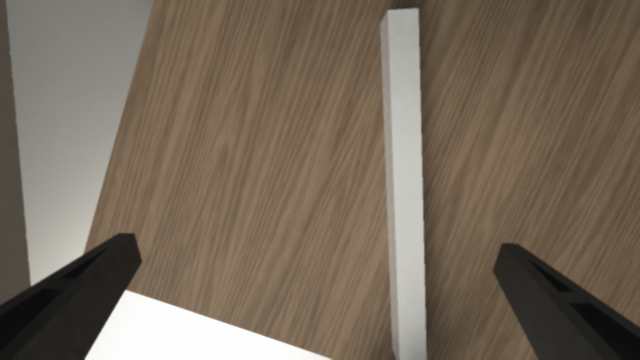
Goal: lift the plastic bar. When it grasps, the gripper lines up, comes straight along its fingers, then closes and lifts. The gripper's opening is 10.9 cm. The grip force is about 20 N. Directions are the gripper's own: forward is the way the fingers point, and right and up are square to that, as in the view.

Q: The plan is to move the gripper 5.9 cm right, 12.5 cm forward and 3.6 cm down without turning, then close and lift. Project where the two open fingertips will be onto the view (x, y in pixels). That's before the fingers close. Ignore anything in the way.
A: (325, 174) and (488, 178)

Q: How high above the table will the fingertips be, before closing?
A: 2.1 cm

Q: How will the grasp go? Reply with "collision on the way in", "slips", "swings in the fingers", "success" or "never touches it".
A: success

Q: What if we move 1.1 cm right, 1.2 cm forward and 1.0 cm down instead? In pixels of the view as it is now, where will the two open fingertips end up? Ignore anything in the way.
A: (191, 250) and (504, 259)

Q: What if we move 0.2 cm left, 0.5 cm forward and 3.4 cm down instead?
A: (159, 313) and (460, 321)
